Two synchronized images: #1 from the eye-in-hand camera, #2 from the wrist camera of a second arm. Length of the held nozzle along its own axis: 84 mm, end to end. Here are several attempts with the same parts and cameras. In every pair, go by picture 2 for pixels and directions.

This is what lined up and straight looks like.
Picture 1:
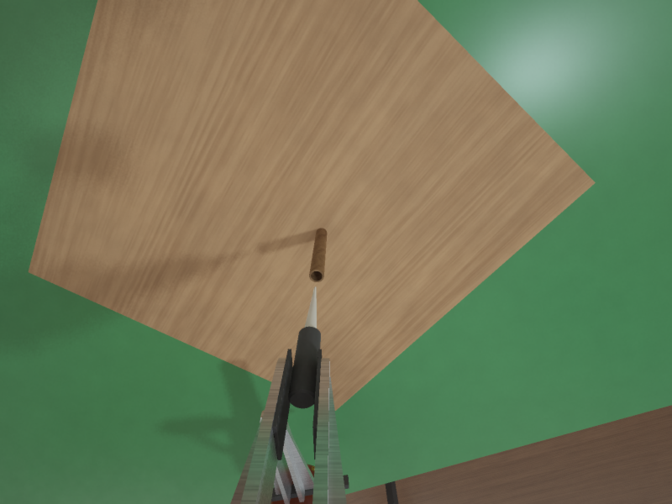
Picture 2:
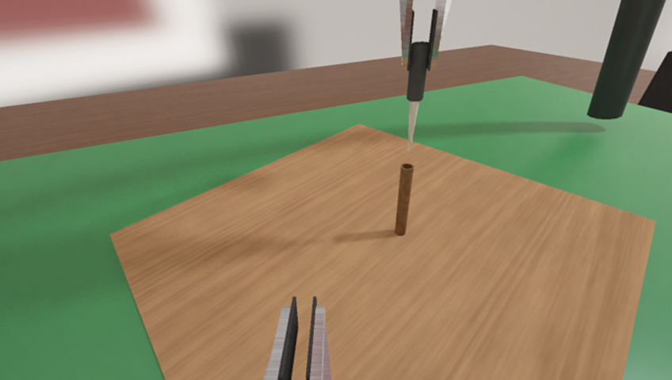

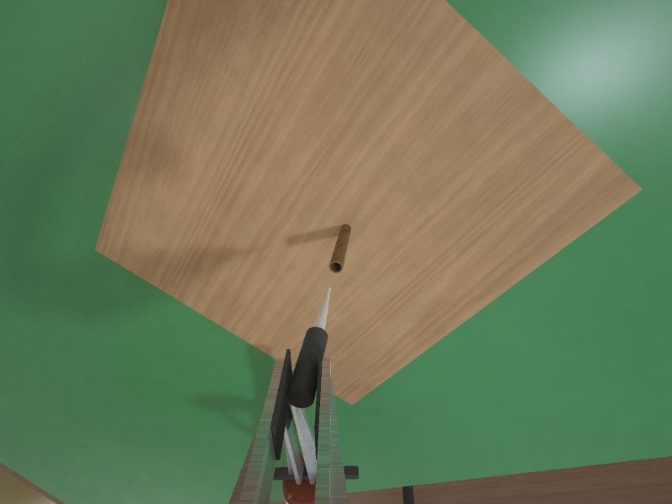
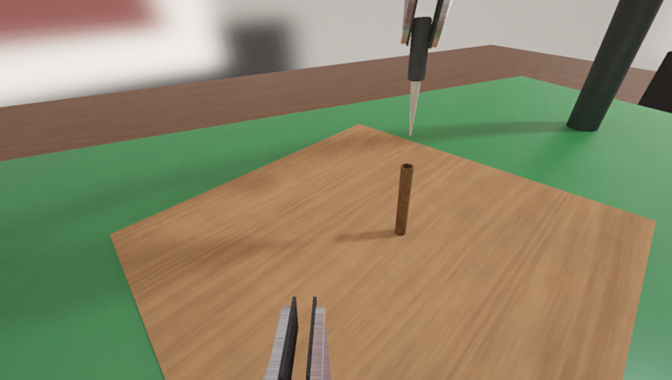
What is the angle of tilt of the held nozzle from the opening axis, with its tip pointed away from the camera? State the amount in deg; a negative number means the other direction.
0
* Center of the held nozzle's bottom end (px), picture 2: (410, 135)
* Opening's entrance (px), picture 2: (407, 166)
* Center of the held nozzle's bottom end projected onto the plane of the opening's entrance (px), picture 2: (406, 166)
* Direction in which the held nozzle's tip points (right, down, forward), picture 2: [0.06, 0.81, 0.58]

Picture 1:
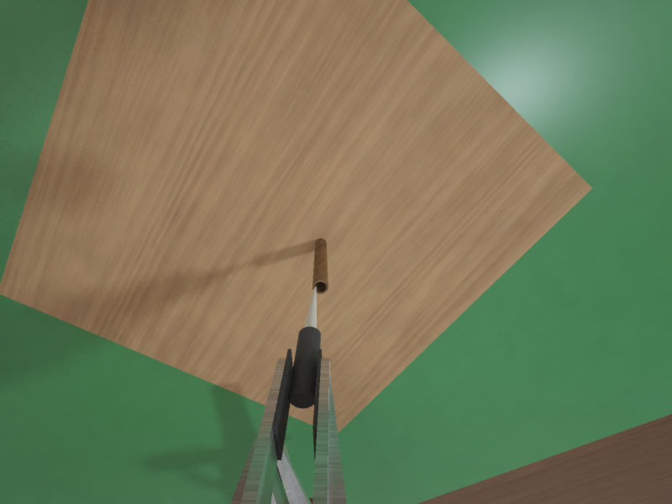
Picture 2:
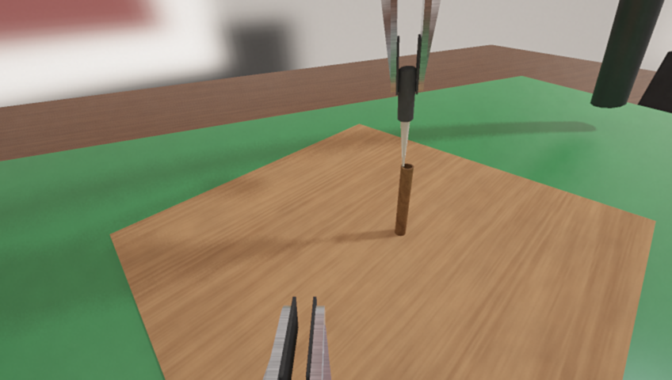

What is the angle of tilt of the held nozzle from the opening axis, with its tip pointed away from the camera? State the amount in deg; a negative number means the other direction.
+4
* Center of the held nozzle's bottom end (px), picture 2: (403, 166)
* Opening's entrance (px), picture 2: (407, 166)
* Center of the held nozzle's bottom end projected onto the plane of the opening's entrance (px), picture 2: (403, 166)
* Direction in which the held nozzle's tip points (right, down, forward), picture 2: [0.11, 0.78, 0.61]

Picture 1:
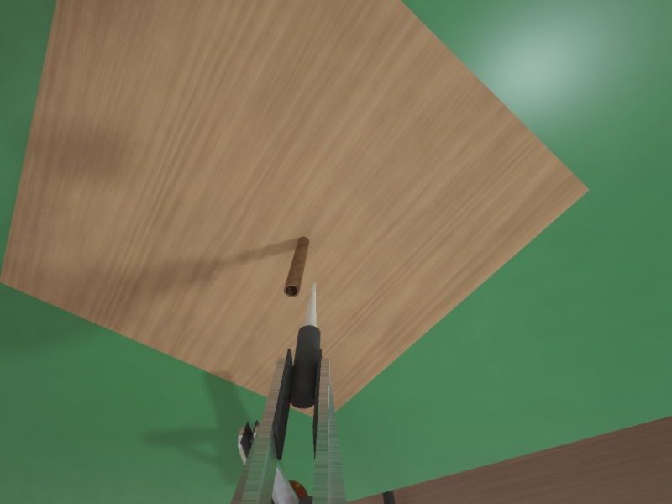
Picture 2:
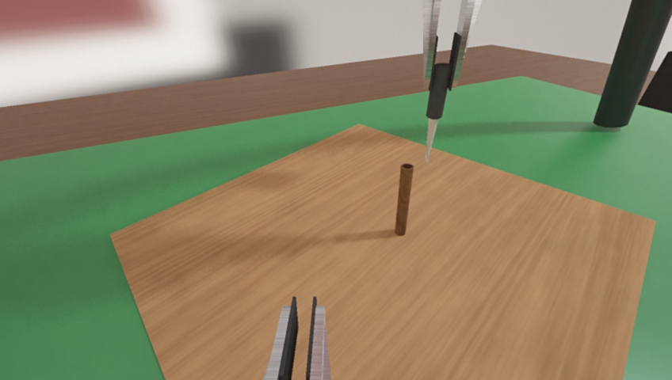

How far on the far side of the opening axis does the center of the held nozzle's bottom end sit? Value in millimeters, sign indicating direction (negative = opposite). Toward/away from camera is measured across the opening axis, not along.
+7.9

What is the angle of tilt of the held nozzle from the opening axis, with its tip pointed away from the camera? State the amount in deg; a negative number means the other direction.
+3
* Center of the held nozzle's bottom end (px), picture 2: (425, 163)
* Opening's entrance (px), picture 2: (407, 166)
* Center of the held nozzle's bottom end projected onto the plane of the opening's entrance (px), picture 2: (425, 163)
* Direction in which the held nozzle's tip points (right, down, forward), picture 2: [0.06, 0.79, 0.62]
